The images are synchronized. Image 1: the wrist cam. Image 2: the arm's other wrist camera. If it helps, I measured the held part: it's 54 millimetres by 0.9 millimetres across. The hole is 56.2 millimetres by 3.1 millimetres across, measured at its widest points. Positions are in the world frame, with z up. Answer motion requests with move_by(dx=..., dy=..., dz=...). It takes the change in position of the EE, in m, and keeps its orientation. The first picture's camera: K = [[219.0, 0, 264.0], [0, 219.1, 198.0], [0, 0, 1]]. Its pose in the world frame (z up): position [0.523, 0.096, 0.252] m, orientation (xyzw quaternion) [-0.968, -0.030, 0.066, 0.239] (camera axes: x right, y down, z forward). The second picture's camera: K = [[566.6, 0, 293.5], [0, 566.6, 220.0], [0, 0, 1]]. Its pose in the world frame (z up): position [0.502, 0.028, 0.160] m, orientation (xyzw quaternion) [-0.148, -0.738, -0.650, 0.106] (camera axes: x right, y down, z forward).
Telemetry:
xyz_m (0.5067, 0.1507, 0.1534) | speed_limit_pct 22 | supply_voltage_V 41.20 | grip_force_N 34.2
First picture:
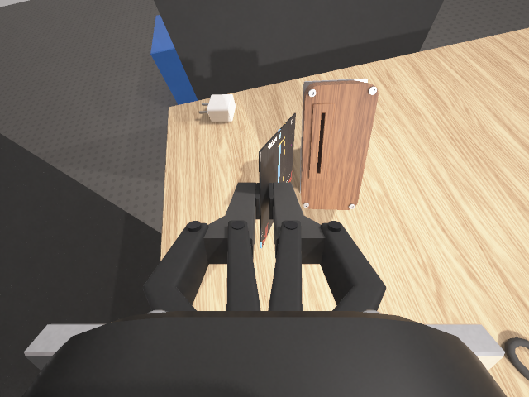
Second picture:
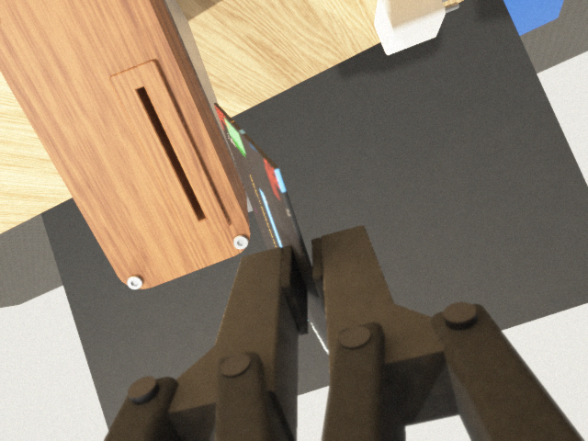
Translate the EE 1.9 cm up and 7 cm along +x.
move_by(dx=0.0700, dy=0.0000, dz=0.0190)
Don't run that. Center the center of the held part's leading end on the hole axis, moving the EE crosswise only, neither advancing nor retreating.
move_by(dx=0.0246, dy=-0.0040, dz=-0.0066)
